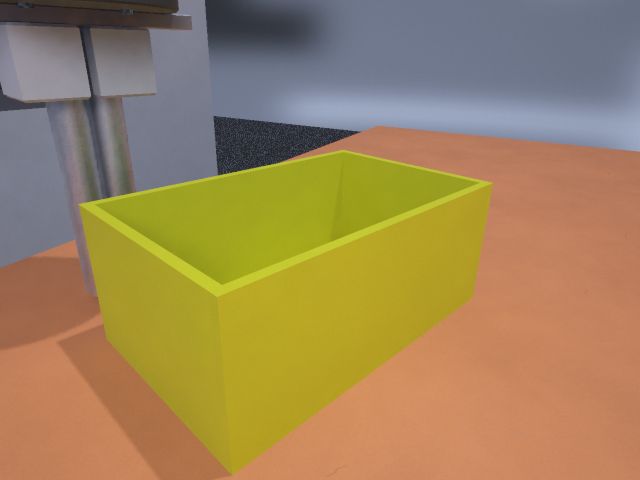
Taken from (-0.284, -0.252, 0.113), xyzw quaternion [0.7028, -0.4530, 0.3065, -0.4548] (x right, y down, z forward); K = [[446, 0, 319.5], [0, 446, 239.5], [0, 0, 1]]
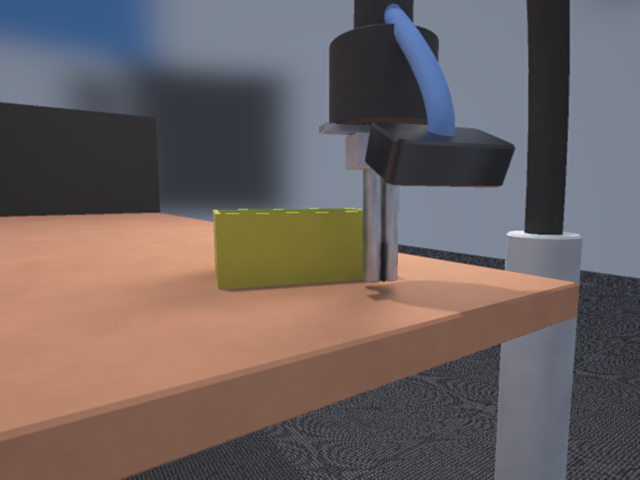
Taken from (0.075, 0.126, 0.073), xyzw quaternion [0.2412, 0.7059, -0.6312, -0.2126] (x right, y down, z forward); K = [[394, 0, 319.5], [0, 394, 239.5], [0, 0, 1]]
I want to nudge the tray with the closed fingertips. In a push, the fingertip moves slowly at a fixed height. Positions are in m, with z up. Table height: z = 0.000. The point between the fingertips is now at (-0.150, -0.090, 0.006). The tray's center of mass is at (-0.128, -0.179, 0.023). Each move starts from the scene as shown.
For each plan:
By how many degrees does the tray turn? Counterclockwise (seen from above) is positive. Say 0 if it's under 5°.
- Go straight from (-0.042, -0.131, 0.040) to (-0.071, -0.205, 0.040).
-29
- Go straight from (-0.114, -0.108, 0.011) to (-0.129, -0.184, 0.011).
0
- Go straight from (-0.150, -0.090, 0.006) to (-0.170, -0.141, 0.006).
17
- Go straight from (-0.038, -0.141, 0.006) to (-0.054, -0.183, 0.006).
-14
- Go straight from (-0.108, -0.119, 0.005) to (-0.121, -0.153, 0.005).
0
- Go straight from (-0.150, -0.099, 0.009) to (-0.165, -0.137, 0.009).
14
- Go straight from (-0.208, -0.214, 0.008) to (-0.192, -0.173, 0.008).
-18
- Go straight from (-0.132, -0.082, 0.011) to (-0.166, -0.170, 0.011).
30
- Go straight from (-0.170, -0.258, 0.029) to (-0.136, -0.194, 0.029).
0
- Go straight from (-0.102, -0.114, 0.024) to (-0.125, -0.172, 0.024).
0
